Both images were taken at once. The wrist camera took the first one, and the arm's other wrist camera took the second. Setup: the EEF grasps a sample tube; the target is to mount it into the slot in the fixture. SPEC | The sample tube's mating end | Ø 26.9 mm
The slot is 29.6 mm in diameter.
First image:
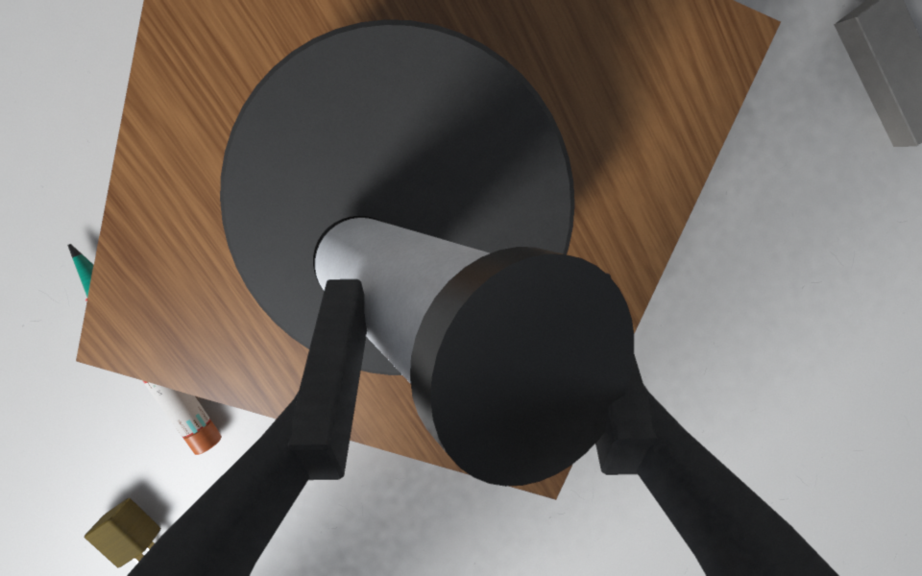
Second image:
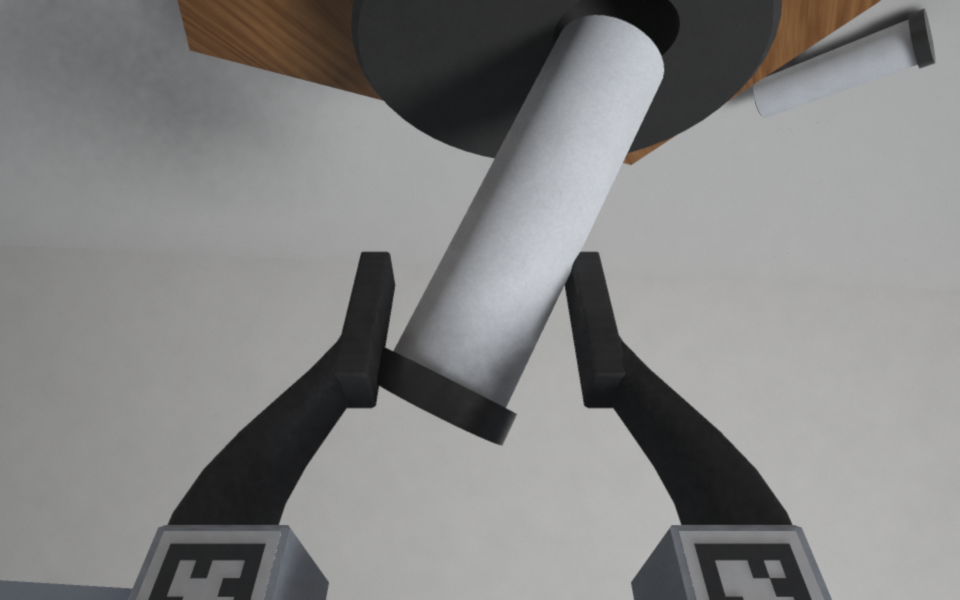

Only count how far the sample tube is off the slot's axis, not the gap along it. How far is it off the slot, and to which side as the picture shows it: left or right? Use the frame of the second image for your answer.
0.9 mm to the left
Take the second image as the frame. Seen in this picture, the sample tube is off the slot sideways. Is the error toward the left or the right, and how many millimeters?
Toward the left, 0.9 mm
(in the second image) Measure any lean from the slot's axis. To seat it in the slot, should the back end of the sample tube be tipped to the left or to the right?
right
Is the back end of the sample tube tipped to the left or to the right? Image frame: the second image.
left
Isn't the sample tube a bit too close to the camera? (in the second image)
No
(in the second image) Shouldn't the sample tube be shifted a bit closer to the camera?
Yes
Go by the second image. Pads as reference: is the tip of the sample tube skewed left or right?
right
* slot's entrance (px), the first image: (361, 263)
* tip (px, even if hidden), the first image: (360, 263)
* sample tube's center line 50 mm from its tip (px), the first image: (422, 300)
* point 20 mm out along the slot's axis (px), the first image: (350, 279)
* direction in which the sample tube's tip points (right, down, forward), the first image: [-0.44, -0.20, 0.88]
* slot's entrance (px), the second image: (614, 36)
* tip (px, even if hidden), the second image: (610, 57)
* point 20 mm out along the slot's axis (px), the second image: (614, 110)
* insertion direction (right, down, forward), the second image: [0.05, -0.98, 0.21]
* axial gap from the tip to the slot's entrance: 4.9 mm
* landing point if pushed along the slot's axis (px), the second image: (610, 40)
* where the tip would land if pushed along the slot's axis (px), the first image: (363, 259)
